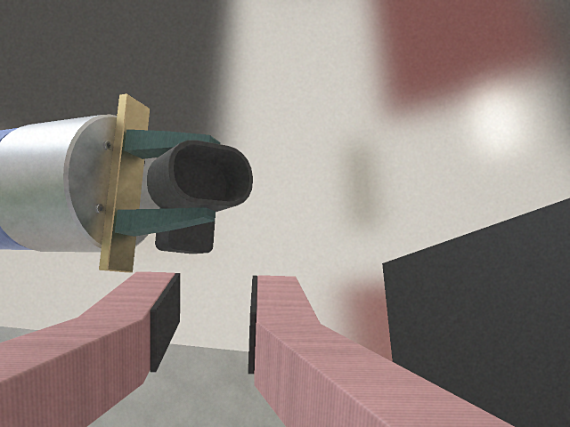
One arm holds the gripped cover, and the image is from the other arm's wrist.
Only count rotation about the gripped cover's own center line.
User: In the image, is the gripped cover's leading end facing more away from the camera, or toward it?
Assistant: Toward
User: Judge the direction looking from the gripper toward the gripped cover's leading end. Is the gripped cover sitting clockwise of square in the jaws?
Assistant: Yes
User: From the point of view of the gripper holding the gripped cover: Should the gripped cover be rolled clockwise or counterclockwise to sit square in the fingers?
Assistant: Counterclockwise
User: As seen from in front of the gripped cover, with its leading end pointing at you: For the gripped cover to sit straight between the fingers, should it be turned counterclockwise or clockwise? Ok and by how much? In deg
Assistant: 5 degrees clockwise
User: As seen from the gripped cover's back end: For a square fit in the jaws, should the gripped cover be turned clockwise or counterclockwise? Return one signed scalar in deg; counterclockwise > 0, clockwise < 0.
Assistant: 5
